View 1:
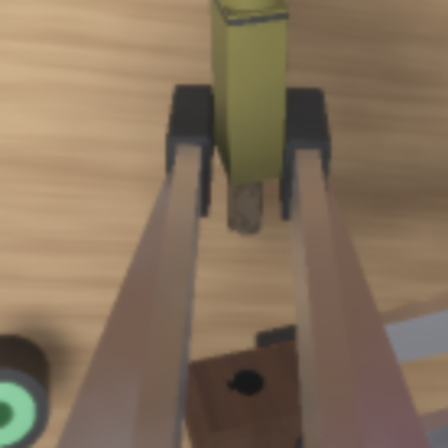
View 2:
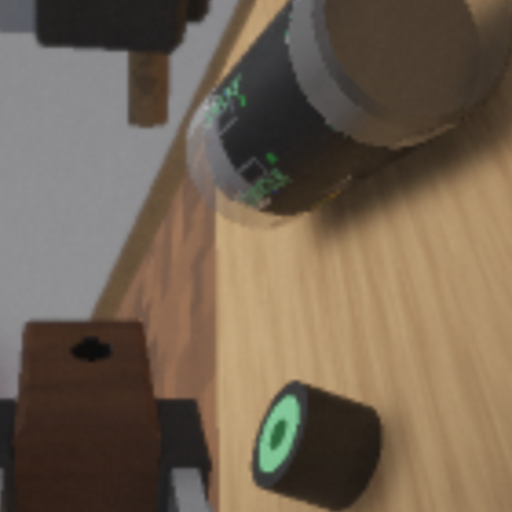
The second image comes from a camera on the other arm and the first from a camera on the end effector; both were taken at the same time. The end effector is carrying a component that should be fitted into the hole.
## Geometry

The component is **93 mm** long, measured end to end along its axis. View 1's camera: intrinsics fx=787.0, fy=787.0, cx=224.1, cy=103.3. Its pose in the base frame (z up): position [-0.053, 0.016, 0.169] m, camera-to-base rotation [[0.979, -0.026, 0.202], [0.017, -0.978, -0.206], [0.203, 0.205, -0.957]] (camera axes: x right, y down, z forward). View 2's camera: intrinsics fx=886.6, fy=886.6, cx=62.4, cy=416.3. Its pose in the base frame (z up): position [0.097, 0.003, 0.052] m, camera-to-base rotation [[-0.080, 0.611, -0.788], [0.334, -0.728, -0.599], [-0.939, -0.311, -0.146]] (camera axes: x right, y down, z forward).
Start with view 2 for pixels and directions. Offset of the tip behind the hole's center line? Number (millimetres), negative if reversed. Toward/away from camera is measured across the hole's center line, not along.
-0.1

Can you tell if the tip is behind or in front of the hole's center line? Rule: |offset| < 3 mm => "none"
none

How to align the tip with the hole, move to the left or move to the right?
left

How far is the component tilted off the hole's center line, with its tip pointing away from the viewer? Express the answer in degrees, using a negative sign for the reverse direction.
-3

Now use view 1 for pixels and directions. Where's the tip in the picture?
(247, 226)

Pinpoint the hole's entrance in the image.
(248, 381)

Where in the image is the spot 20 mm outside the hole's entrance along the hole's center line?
(252, 311)

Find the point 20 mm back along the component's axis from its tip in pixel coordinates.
(247, 139)

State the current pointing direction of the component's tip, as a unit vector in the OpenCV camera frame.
[0.01, 0.82, 0.57]

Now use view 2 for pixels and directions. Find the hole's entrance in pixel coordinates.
(91, 350)

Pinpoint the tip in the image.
(147, 122)

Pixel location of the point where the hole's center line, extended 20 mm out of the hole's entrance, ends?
(93, 227)

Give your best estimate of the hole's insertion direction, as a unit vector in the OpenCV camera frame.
[0.01, 0.83, 0.56]

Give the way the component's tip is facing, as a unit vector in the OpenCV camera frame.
[0.03, 0.85, 0.52]

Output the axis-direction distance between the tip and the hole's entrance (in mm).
34.7

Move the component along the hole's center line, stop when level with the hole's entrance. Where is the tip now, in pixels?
(137, 351)

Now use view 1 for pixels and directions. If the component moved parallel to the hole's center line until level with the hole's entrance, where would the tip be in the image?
(240, 353)
